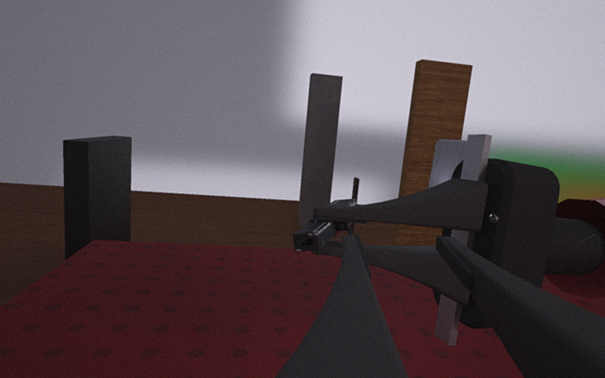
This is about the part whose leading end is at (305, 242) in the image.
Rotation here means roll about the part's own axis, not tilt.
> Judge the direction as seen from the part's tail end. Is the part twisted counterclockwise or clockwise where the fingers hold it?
clockwise
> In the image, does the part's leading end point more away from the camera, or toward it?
toward
